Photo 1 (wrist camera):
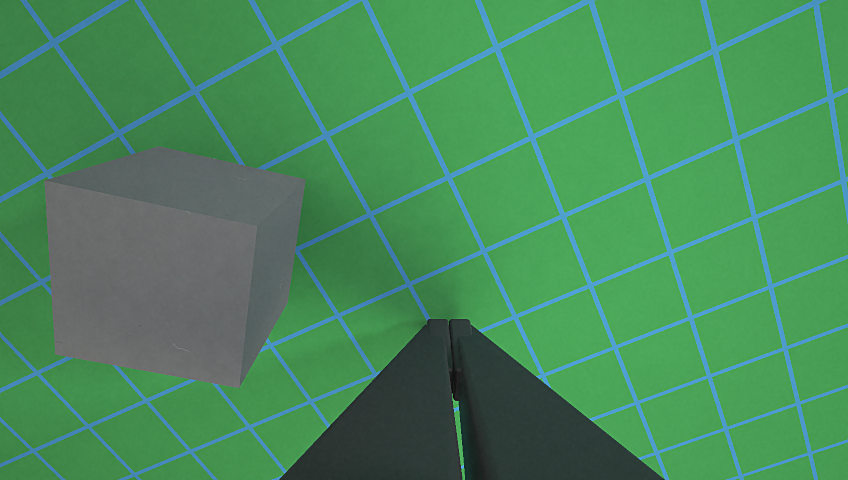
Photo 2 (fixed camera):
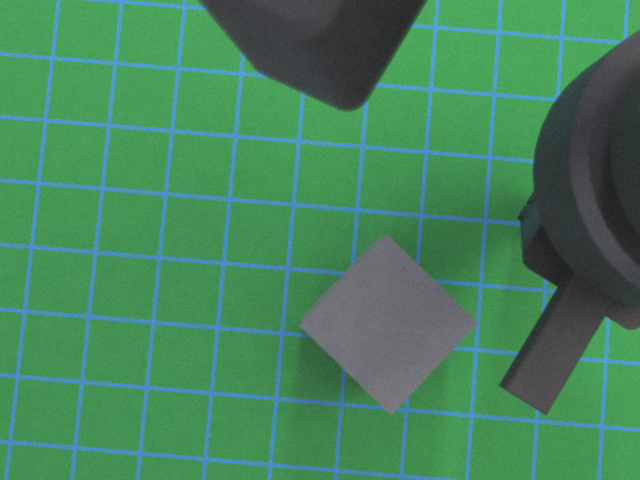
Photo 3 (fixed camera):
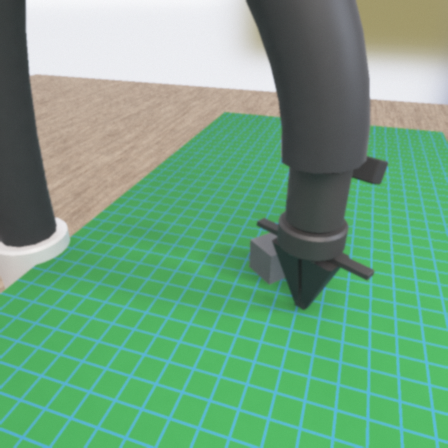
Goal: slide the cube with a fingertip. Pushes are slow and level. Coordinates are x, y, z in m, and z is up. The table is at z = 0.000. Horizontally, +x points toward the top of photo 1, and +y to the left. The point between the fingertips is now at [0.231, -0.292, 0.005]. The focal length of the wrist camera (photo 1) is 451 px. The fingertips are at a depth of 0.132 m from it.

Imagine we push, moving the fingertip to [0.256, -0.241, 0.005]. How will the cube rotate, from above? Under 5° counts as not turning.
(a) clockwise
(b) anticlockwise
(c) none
c

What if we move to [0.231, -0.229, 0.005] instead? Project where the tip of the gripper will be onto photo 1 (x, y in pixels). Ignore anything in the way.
[233, 333]

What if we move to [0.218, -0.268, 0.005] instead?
[368, 369]
